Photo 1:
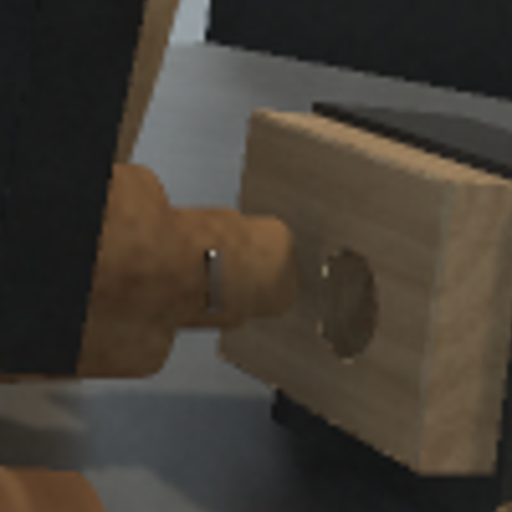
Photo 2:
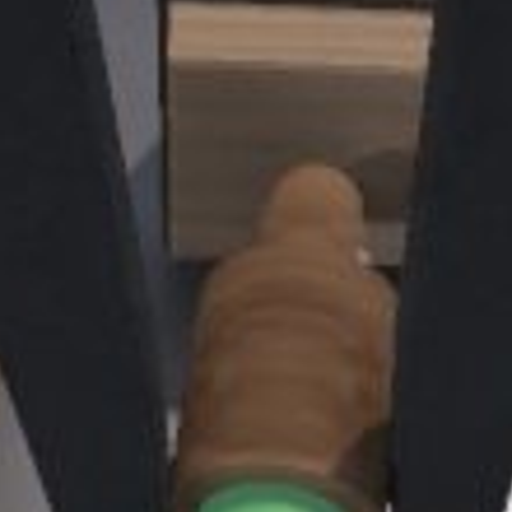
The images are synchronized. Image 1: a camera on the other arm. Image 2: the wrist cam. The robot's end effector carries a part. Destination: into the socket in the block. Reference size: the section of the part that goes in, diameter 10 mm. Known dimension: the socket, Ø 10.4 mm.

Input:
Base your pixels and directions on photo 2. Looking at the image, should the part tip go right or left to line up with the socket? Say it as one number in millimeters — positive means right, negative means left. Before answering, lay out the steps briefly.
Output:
Tip at [316, 195], socket at [389, 188]
Gap along the axis ≈ 3.4 mm
Pushed straight in, it lands at [315, 173]
Its miss has a component of 73.8 px left
Scale that way ≈ 9.35 px/mm
Offset = 73.8 / 9.35 = 7.9 mm
Answer: 7.9

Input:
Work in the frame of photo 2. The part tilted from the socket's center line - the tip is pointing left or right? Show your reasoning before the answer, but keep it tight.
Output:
Tip at [316, 195]
30 mm back along its center line: [286, 431]
If it were straight, that would be at [319, 415]
The difference has a component of 34.0 px left
At about 10.35 px/mm, that's 34.0 / 10.35 = 3.3 mm
Its back end leans asin(3.3 / 30) = 6° that way, so its tip points right
Answer: Right

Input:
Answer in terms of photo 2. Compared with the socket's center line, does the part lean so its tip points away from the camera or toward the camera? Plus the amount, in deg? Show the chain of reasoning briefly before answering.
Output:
If it were straight, the part would be seen about 43° from end-on
It's seen about 48° from end-on
Its back end leans 48 - 43 = 5° away from the camera, so its tip points toward the camera
Answer: Toward, 5°

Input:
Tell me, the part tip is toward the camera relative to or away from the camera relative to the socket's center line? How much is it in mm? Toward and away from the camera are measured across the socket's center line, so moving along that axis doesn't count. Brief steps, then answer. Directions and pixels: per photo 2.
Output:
Photo 2: tip at [316, 195], socket at [389, 188]
Photo 1: tip at [278, 266], socket at [346, 304]
Let g be the gap along the axis, d the offset away from photo 2's camera, and s the offset to the right in photo 2
s ≈ -7.9 mm
In photo 2 it looks 0.4 mm out along the axis: 0.68 g + 0.73 d + 0.02 s = 0.4
In photo 1 it looks -3.4 mm across the axis (down is positive): 0.99 d + 0.13 s = -3.4
Solving: g = 3.4 mm, d = -2.4 mm
Answer: Toward, 2.4 mm
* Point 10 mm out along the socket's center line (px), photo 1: [262, 299]
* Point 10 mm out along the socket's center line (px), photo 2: [393, 254]
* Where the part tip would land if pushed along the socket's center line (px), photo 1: [305, 268]

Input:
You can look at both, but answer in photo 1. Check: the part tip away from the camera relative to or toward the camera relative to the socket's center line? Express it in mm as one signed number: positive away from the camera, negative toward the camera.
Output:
7.6

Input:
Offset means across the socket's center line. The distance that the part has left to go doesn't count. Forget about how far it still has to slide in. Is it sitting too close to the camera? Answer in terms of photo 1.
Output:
No

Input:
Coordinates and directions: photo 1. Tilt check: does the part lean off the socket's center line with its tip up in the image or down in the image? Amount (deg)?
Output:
Up, 4°
